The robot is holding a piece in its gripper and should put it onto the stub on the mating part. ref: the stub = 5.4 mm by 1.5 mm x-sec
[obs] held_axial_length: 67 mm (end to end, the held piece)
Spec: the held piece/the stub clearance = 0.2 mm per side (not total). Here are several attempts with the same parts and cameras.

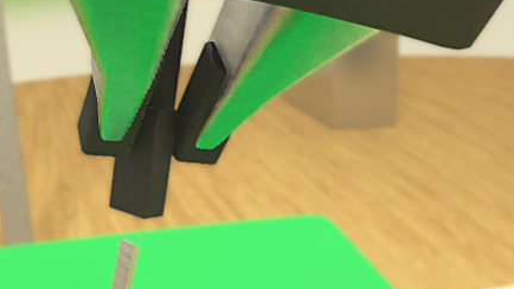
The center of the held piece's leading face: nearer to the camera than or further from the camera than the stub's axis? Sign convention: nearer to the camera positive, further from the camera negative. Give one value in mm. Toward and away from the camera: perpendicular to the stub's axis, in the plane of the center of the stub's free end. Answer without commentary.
1.5

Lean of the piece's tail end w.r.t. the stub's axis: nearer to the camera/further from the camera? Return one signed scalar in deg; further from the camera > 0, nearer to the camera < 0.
-1

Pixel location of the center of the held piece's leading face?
(135, 212)

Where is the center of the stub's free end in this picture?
(129, 243)

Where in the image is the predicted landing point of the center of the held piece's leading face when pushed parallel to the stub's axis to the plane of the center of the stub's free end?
(129, 245)

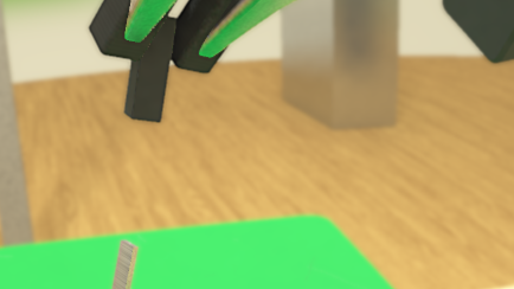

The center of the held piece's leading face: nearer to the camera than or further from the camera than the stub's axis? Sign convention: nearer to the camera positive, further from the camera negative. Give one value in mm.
-6.0

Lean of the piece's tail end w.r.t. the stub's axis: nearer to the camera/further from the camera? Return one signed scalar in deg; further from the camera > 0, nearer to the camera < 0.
-1

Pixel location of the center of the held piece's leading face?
(141, 118)

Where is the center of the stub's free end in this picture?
(129, 243)

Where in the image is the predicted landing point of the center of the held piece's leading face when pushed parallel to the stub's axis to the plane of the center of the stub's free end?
(120, 234)

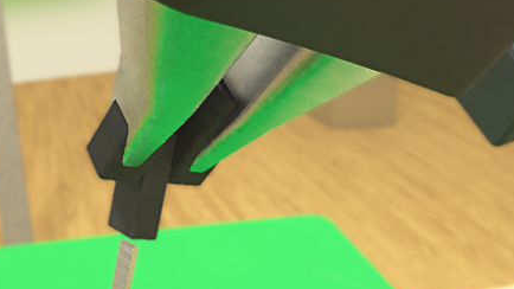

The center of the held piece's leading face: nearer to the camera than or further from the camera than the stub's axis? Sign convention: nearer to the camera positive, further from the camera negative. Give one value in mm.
0.0

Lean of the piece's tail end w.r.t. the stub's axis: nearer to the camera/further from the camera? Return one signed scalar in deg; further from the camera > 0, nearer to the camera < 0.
0

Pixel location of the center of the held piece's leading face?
(131, 233)

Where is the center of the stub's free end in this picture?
(129, 243)

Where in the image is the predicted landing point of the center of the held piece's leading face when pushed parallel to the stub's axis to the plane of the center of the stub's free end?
(129, 243)

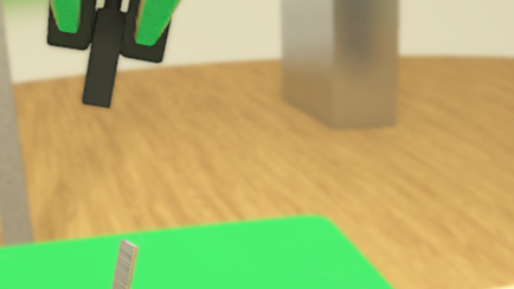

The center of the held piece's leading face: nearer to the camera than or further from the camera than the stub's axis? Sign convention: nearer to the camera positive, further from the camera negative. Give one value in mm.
-19.3

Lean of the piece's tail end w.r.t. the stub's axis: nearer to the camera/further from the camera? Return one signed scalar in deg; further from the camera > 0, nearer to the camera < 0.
0

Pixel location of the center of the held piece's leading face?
(95, 105)

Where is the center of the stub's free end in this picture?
(129, 243)

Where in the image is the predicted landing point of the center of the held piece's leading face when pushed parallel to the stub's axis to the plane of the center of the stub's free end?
(77, 214)

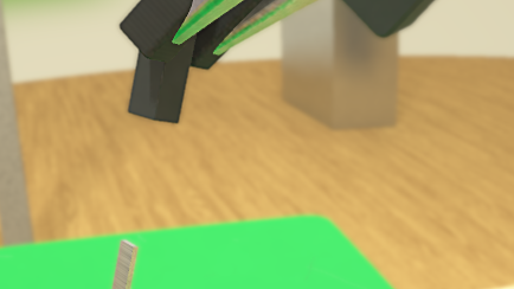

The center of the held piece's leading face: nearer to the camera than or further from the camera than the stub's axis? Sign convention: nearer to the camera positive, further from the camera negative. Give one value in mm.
-0.1

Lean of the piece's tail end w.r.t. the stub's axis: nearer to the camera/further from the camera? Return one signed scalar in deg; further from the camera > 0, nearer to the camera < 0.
0

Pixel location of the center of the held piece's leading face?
(152, 118)

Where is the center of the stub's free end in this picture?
(129, 243)

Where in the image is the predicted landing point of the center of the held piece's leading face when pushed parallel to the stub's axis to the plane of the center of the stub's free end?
(129, 243)

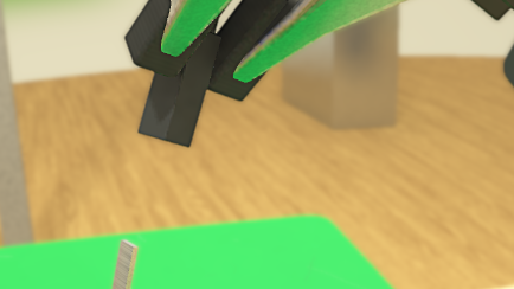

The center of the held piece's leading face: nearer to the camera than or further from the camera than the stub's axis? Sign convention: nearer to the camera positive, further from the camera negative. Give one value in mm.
8.1

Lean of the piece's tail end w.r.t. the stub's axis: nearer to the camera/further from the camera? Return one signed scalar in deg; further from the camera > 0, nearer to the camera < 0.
6

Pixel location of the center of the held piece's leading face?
(162, 140)

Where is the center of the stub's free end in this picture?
(129, 243)

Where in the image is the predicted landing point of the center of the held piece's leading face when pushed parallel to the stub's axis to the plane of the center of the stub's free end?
(140, 255)

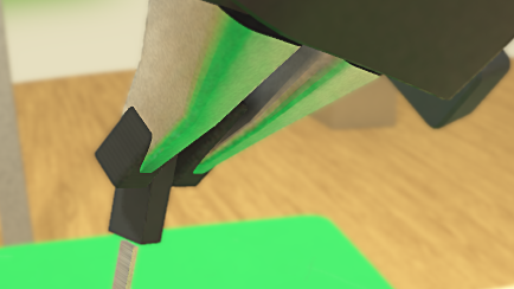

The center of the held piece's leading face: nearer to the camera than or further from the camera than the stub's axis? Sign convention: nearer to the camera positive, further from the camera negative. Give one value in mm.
1.0

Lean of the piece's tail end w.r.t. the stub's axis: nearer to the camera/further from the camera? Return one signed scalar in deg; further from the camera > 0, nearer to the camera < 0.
0

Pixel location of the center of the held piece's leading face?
(133, 237)

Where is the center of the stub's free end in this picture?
(129, 243)

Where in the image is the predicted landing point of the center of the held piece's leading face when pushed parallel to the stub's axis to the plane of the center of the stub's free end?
(132, 245)

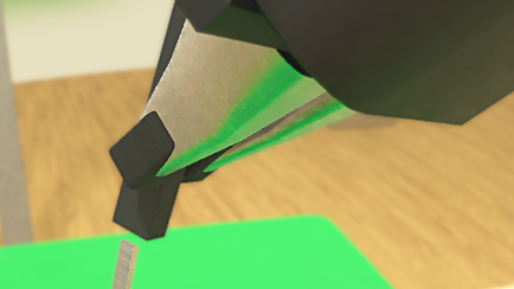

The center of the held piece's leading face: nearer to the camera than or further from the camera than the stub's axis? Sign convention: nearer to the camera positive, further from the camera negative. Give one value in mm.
1.0

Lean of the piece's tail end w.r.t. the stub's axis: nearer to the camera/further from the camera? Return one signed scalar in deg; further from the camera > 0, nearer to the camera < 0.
-7

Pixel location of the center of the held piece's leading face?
(137, 229)

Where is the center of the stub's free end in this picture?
(129, 243)

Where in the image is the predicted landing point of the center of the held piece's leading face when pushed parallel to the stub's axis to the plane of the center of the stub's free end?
(134, 245)
